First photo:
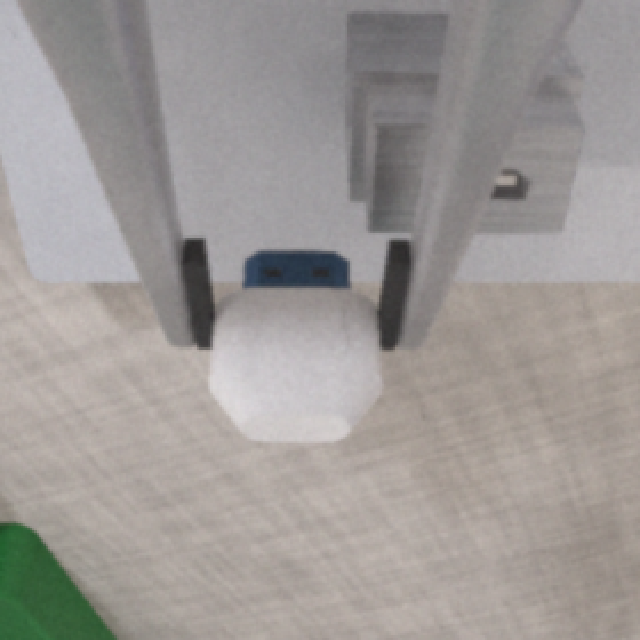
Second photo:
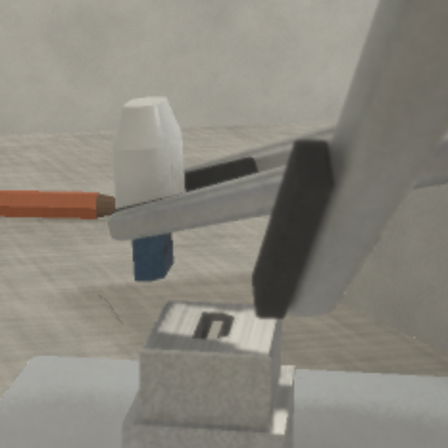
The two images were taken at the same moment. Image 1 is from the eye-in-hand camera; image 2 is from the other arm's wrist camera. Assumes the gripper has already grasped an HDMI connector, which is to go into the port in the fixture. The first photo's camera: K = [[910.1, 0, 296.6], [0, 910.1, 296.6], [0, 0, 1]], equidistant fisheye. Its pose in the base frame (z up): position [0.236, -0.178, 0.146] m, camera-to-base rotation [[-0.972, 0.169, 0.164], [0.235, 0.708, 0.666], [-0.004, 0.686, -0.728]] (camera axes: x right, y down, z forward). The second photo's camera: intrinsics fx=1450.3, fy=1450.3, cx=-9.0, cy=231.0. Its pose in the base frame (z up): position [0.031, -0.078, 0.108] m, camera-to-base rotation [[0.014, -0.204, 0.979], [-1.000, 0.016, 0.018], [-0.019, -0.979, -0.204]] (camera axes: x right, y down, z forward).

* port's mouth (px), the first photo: (474, 183)
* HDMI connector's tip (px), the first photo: (296, 261)
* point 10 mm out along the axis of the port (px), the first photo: (486, 232)
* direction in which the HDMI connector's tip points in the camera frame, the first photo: [0.00, -0.73, 0.68]
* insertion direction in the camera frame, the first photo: [0.00, -0.69, 0.73]
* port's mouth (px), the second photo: (214, 325)
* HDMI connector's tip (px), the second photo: (155, 271)
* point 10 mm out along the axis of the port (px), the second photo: (215, 257)
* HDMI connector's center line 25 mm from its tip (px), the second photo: (145, 114)
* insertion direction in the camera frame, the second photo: [0.02, 0.98, 0.20]
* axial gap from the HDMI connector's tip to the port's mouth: 2 mm
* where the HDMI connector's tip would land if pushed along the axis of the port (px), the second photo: (155, 284)
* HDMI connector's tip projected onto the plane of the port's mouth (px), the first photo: (296, 251)

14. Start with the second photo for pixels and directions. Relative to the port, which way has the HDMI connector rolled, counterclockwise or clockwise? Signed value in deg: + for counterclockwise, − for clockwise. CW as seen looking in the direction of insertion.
-1

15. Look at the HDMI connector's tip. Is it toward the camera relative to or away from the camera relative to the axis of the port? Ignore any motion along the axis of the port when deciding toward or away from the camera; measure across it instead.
away

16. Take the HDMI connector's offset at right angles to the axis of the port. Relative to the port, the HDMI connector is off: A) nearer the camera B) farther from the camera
B

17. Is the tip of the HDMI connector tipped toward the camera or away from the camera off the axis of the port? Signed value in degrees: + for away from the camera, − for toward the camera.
-1
